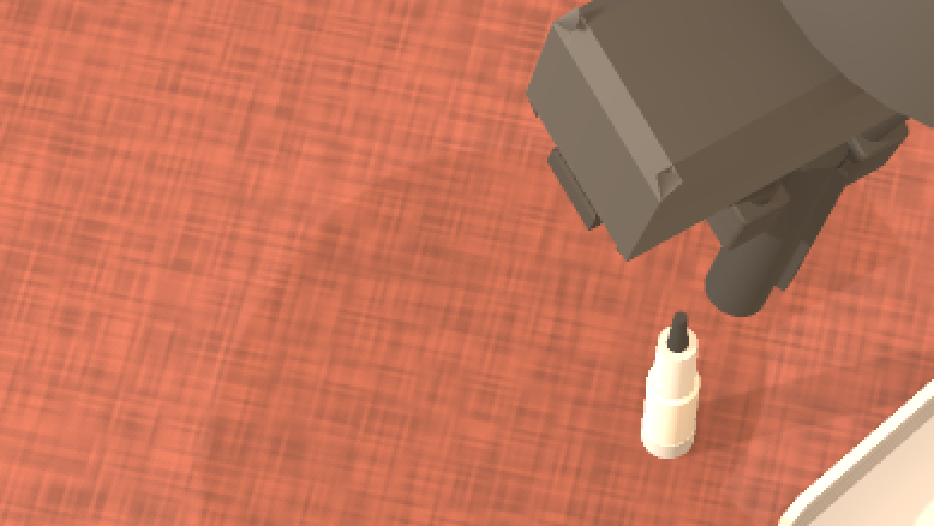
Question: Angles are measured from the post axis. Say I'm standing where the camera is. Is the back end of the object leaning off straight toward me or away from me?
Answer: Away
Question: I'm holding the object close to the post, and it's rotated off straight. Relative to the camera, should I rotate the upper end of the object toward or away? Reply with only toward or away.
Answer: toward
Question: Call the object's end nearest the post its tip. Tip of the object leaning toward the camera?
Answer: Yes
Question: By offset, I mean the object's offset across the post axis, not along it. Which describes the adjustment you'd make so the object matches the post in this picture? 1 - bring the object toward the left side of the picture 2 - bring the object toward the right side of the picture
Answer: 1
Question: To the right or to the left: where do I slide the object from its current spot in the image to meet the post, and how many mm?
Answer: To the left, 9.5 mm
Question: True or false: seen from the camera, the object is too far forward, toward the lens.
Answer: True
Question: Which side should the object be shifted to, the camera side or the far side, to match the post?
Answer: The far side, 9.4 mm.
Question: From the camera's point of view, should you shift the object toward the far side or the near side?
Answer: The far side
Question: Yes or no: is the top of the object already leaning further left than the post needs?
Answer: no
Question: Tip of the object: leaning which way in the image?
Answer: Left
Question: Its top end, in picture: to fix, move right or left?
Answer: left
